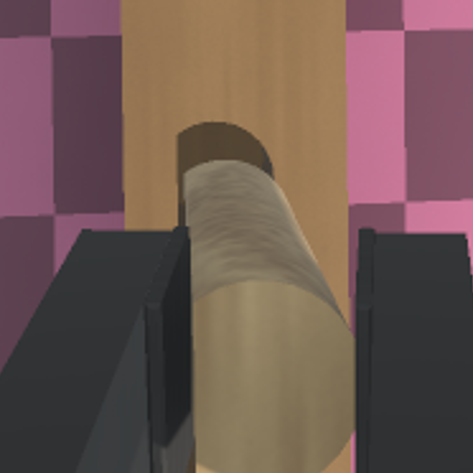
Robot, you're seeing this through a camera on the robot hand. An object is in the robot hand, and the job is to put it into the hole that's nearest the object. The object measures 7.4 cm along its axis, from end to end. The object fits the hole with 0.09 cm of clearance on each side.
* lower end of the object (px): (224, 227)
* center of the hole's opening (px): (214, 181)
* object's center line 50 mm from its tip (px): (242, 318)
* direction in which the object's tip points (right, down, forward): [-0.13, -0.02, 0.99]
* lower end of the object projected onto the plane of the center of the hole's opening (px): (213, 176)
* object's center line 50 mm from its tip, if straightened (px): (243, 318)
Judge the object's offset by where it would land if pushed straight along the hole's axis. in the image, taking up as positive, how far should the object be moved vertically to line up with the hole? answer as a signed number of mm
-1 mm
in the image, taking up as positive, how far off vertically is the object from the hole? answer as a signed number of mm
+1 mm
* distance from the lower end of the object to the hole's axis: 1 mm
